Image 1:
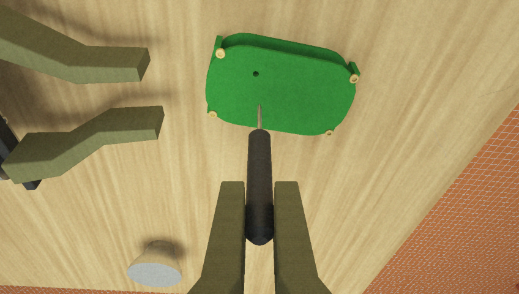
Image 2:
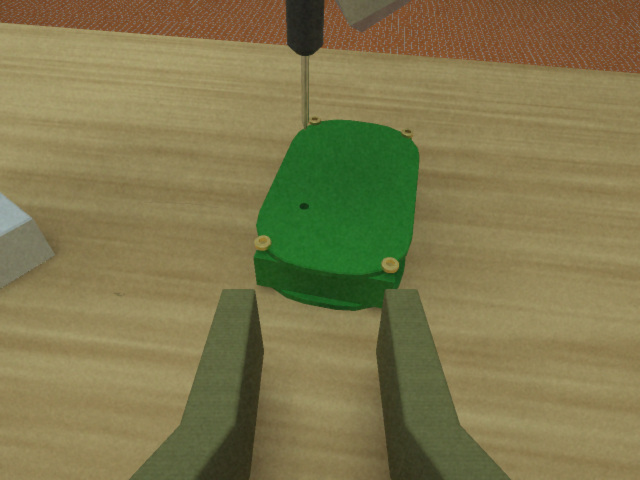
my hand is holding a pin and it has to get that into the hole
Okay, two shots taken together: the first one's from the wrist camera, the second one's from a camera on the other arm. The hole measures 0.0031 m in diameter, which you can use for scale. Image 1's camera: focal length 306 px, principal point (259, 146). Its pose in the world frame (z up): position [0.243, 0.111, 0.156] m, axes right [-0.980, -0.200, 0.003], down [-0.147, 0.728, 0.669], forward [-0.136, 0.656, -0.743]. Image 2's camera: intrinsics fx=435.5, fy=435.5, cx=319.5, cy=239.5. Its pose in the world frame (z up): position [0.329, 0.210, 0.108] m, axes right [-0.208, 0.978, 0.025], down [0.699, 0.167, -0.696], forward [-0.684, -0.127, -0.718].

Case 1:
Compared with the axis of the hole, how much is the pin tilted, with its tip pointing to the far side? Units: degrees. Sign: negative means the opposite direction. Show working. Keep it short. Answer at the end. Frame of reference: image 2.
If it were straight, the pin would be seen about 58° from end-on
It's seen about 58° from end-on
Its back end leans 58 - 58 = 0°
Answer: 0
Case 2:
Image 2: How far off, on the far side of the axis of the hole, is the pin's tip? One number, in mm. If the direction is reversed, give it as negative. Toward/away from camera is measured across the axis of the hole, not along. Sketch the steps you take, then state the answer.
Image 2: tip at (305, 130), hole at (304, 206)
Image 1: tip at (259, 103), hole at (255, 73)
Let g be the gap along the axis, d the offset away from image 2's camera, and s the offset to the right in image 2
s ≈ 0.3 mm
In image 2 it looks 20.7 mm out along the axis: 0.75 g + 0.66 d = 20.7
In image 1 it looks 1.8 mm across the axis (right is positive): 1.0 d + 0.05 s = 1.8
Solving: g = 26.0 mm, d = 1.8 mm
Answer: 1.8
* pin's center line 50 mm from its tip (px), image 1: (259, 191)
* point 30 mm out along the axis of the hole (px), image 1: (255, 108)
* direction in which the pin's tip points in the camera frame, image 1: [0.00, -0.67, 0.74]
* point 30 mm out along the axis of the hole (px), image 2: (304, 120)
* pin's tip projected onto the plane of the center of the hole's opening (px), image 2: (305, 202)
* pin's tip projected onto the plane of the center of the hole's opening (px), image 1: (259, 74)
